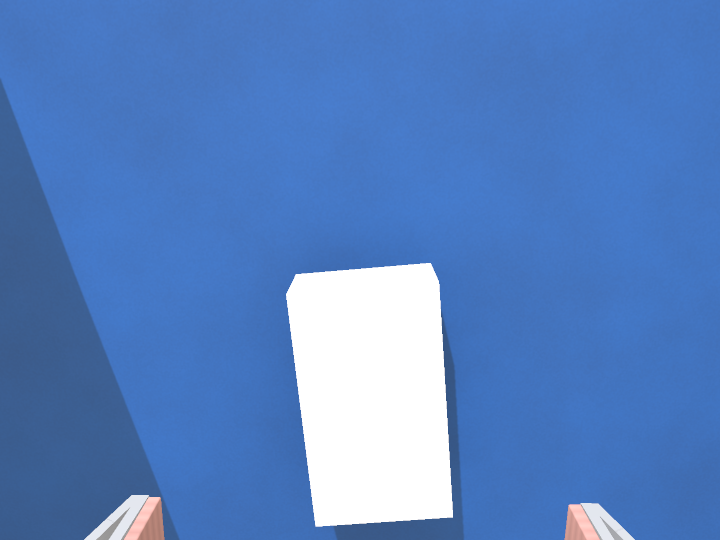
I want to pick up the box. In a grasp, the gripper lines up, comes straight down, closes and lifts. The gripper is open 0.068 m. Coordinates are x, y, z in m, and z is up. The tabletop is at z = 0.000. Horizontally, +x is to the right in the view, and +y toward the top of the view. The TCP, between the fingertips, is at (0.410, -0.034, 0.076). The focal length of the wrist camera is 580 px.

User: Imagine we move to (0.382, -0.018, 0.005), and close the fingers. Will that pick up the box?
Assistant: No.

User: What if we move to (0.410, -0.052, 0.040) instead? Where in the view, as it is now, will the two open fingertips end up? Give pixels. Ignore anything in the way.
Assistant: (222, 490) and (508, 495)

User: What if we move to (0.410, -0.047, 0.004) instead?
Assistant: (250, 402) and (480, 406)

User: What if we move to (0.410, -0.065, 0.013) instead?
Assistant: (247, 473) and (483, 477)
